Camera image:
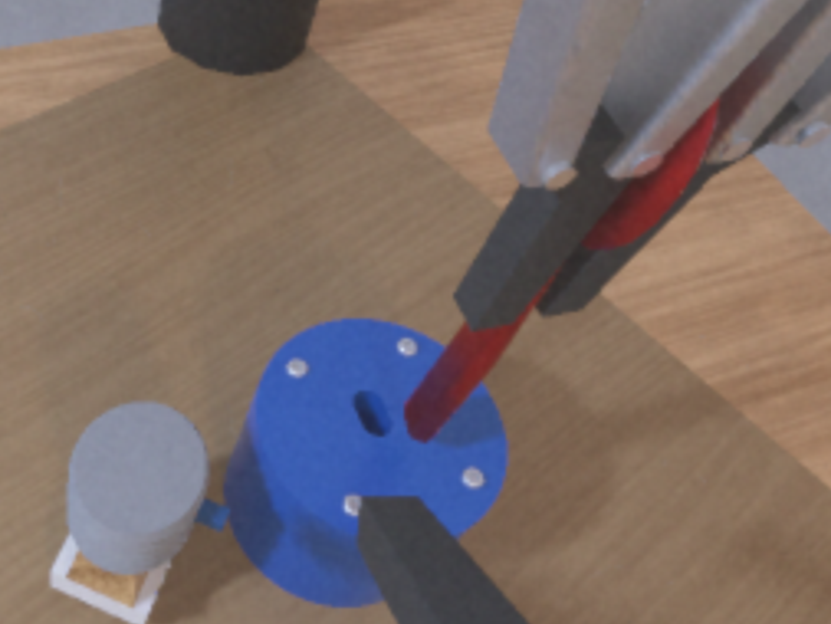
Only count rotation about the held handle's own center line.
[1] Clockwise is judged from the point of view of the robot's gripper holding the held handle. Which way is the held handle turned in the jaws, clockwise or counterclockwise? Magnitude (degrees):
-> clockwise, 11°
